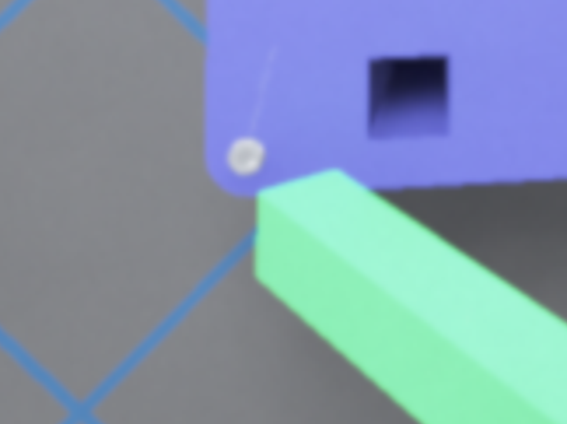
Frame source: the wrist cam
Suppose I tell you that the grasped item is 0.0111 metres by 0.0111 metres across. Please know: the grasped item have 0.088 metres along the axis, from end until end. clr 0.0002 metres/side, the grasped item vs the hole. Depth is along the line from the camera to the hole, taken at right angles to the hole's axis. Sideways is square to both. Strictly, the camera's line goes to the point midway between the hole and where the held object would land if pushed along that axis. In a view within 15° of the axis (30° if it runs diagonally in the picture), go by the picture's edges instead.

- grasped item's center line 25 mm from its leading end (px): [391, 295]

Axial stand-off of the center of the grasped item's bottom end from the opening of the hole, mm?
Unclear from nearly end-on: probably 0 to 13 mm. A look from the side would help.
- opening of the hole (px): [408, 96]
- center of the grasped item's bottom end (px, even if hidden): [295, 221]

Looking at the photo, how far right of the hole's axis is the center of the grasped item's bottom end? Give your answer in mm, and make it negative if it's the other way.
-8

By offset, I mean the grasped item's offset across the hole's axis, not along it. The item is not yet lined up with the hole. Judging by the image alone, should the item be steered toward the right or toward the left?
Toward the right

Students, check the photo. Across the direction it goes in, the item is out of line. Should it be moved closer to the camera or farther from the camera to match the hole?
Closer

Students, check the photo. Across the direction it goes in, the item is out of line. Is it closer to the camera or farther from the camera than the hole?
Farther
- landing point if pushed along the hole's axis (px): [301, 209]
